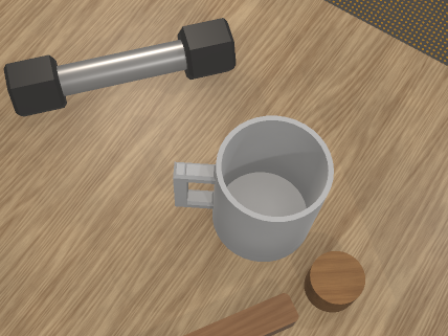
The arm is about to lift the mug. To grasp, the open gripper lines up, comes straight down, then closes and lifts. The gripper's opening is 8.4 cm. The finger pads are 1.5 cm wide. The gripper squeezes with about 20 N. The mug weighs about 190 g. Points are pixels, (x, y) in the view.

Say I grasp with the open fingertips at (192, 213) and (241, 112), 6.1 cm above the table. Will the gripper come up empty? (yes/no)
no
